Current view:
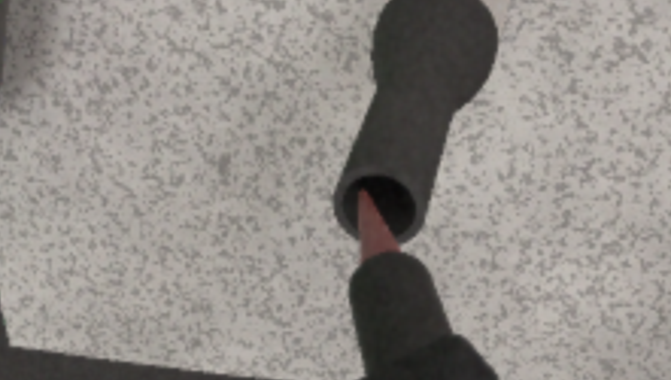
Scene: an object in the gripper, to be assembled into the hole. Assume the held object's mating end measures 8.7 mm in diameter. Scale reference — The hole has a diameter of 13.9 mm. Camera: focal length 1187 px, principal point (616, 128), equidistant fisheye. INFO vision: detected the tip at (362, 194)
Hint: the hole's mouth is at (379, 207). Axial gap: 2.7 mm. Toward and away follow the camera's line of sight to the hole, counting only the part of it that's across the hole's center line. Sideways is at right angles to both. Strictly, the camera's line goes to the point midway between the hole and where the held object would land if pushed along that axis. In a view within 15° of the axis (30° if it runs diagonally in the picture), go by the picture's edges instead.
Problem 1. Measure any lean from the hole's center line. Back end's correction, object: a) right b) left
b
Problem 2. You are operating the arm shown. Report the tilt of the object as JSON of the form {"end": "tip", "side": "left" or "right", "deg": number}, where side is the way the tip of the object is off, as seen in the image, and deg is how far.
{"end": "tip", "side": "left", "deg": 12}
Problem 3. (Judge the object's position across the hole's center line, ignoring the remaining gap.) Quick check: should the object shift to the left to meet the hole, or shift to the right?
It should shift to the right.
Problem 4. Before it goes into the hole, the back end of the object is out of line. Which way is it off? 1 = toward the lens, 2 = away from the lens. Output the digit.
1
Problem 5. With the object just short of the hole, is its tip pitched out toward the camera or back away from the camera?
Back away from the camera
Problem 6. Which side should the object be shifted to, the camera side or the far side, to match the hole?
The far side, 3.1 mm.
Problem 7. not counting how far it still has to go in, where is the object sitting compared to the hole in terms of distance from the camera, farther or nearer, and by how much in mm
nearer, 3.1 mm
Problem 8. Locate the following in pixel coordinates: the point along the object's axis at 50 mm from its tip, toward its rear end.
(397, 311)
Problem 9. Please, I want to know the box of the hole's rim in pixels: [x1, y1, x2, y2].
[342, 174, 415, 239]
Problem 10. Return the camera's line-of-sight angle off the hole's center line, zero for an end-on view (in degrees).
32 degrees
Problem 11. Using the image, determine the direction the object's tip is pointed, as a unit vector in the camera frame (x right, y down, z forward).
[-0.29, -0.28, 0.91]
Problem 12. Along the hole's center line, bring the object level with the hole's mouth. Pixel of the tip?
(365, 187)
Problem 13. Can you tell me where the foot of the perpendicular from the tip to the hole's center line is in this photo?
(376, 214)
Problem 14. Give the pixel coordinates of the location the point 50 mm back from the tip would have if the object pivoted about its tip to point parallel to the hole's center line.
(302, 366)
